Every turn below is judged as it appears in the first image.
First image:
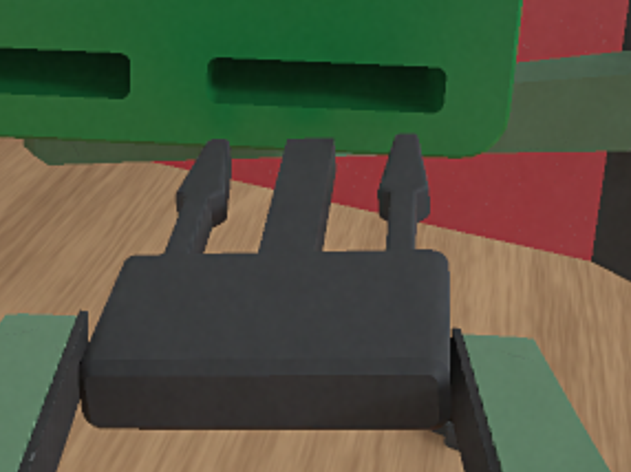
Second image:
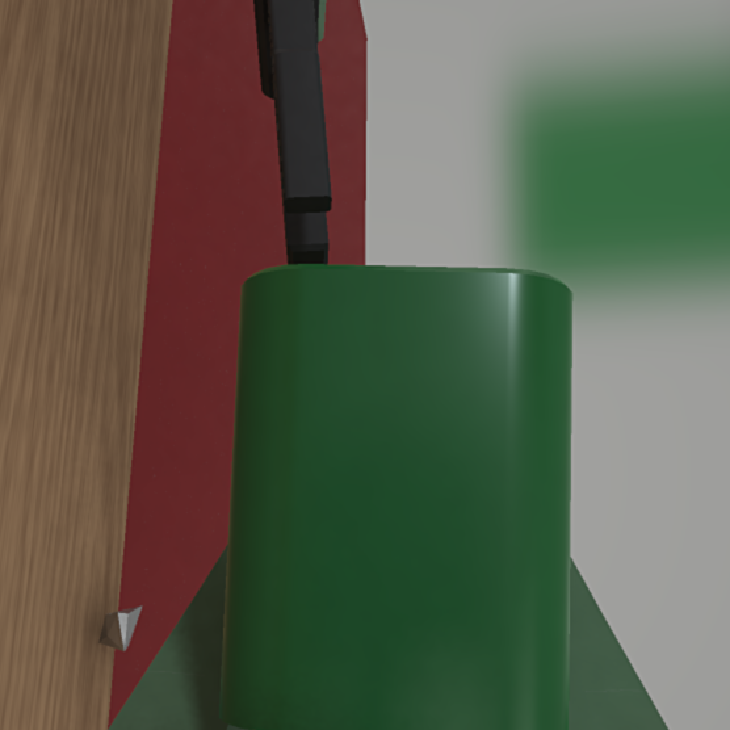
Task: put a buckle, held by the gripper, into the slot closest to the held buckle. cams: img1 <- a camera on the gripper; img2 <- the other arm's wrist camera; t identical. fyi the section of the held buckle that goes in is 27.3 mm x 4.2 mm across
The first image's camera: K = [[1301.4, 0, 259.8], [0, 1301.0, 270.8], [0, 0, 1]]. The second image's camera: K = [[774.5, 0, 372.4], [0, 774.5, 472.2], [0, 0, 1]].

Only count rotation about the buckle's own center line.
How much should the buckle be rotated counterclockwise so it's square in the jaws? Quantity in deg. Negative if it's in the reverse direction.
-7.0
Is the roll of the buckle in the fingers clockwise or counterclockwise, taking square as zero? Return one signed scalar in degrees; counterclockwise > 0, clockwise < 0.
+7.0
